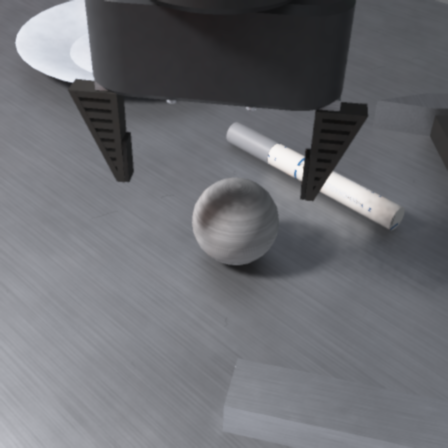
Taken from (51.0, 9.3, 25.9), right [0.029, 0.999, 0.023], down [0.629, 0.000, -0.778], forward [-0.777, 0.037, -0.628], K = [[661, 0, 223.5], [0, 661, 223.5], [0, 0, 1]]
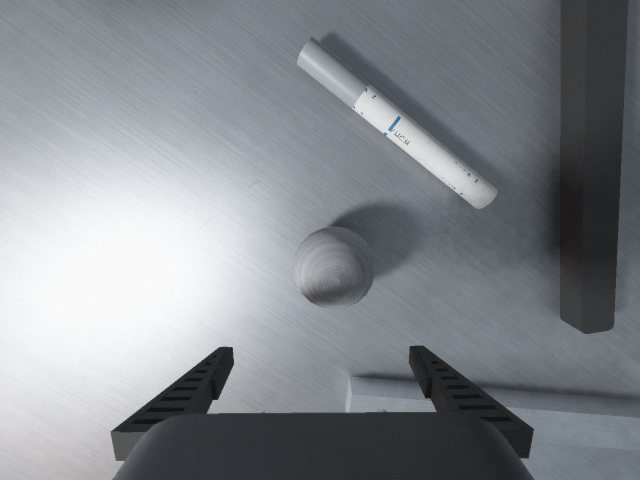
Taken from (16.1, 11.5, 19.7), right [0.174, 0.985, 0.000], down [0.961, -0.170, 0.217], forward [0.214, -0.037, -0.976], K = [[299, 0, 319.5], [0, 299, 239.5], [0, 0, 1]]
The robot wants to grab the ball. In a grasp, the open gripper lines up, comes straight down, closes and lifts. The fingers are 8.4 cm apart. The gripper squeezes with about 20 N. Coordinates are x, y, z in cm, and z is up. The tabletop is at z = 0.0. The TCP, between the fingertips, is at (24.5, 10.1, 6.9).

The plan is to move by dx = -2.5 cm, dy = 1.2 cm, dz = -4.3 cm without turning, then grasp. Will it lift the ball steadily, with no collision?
Yes.

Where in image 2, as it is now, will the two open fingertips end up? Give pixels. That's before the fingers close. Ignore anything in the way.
(263, 273) and (403, 272)

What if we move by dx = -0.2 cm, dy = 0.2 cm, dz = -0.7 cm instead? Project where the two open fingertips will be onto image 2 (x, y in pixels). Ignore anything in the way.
(240, 343) and (407, 342)

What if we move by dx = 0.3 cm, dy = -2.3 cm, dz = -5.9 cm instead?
(227, 312) and (350, 311)
